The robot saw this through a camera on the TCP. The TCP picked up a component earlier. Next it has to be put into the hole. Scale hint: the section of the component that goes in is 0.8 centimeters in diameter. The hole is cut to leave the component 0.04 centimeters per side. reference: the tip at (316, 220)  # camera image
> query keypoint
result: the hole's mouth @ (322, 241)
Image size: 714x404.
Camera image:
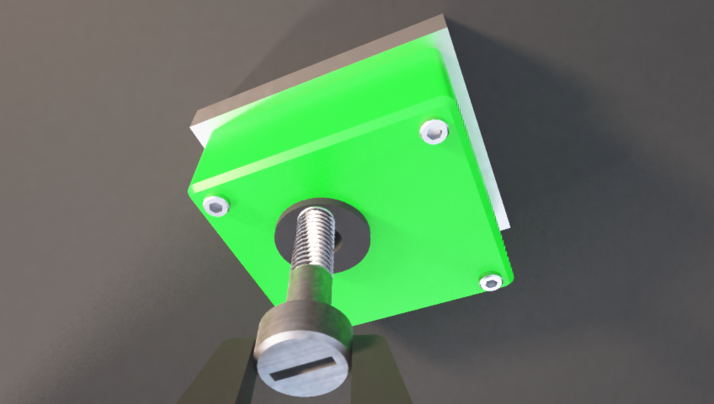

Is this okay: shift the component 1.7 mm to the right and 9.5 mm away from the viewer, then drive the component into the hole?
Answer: Not yet. Tilt the component's back end 4° away from the viewer, pivoting on its tip. Then make that move, and guide it straight in.
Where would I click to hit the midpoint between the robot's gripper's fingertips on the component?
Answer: (305, 346)
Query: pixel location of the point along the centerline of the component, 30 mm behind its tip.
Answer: (306, 333)
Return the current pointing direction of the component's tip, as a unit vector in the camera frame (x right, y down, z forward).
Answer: [-0.01, -0.57, 0.82]
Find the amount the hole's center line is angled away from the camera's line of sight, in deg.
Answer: 43°
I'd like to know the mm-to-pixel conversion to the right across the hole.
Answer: 4.5
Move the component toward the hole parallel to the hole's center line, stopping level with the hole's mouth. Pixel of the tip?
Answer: (317, 207)
